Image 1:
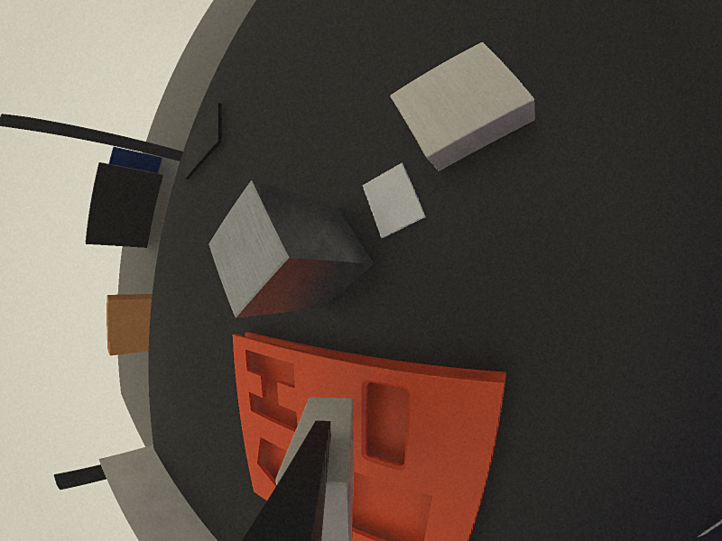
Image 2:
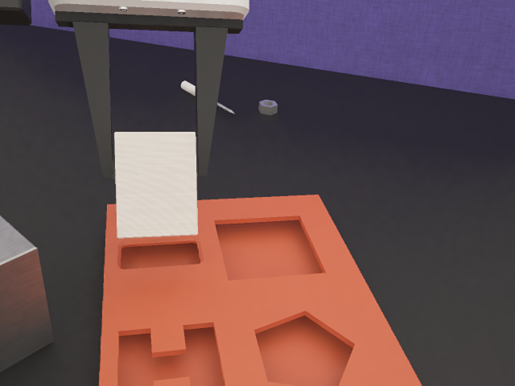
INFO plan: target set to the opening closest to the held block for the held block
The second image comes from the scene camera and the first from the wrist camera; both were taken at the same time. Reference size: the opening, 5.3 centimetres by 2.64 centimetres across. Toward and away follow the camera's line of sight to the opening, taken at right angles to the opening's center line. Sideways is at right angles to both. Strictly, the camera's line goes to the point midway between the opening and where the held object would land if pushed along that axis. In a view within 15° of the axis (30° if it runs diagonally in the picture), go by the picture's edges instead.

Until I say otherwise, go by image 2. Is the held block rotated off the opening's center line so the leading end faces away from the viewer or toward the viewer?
toward

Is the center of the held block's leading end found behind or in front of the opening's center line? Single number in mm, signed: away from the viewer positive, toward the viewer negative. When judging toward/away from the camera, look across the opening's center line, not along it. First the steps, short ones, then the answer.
Image 2: leading end at (157, 234), opening at (160, 252)
Image 1: leading end at (332, 437), opening at (384, 427)
Let g be the gap along the axis, d the offset away from image 2's camera, and s the offset to the right in image 2
s ≈ -1.6 mm
In image 2 it looks 11.0 mm out along the axis: 0.77 g + 0.63 d = 11.0
In image 1 it looks 23.6 mm out along the axis: 0.63 g - 0.45 d + 0.64 s = 23.6
Solving: g = 27.5 mm, d = -16.2 mm
=> -16.2
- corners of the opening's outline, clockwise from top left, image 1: (364, 382), (407, 390), (402, 468), (363, 457)
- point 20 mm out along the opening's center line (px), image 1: (366, 443)
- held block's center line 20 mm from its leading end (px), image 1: (328, 459)
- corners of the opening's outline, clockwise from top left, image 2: (120, 242), (196, 238), (201, 261), (120, 267)
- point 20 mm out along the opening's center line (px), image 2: (159, 228)
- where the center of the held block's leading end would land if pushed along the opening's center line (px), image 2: (158, 267)
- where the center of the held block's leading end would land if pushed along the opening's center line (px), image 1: (360, 418)
